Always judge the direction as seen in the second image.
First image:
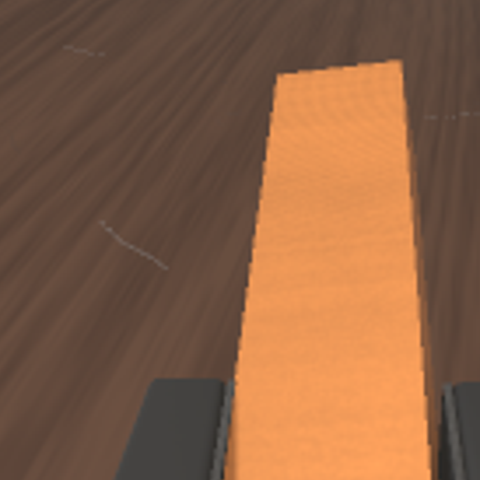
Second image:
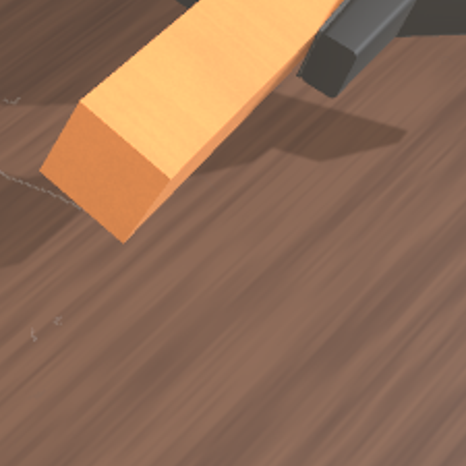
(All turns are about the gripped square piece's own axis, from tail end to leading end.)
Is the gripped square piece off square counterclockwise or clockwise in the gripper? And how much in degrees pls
Clockwise, 9°
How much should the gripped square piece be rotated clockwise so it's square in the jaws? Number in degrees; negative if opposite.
-9
